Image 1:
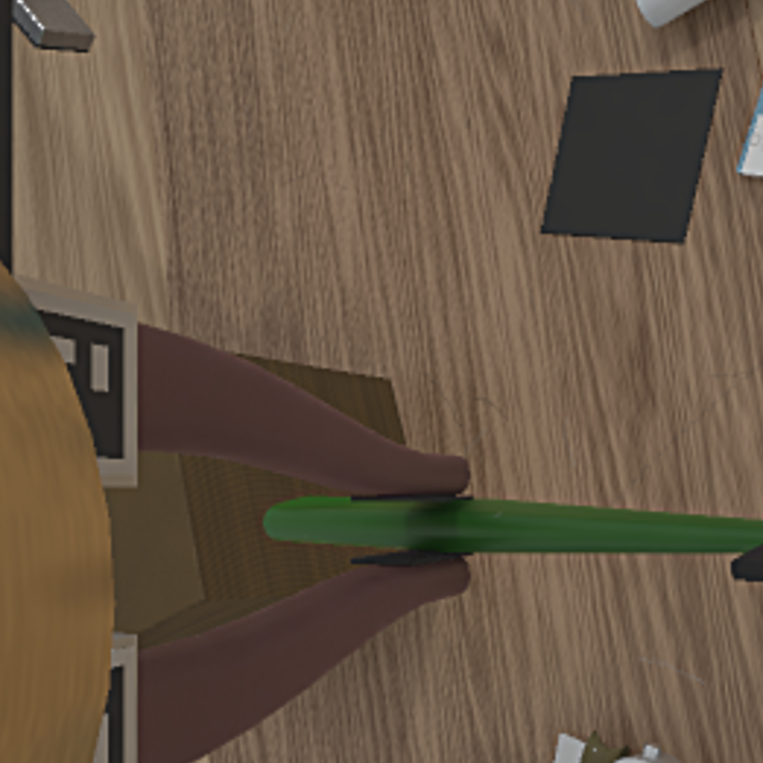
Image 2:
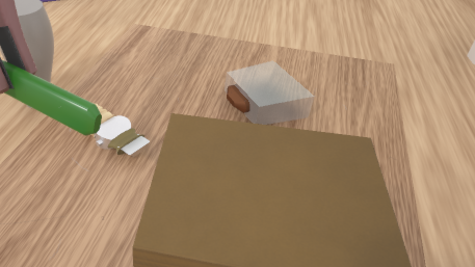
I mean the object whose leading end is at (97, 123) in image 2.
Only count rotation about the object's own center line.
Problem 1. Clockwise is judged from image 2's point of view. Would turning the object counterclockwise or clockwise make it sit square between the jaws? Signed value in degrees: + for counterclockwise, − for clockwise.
13.0

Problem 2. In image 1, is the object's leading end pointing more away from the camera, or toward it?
away

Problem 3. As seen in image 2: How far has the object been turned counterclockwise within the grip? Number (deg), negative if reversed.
-13.0

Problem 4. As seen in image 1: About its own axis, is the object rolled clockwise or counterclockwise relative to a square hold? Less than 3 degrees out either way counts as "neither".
counterclockwise

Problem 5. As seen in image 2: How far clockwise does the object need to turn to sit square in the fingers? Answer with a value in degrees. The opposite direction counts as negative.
-13.0

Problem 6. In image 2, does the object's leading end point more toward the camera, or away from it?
toward
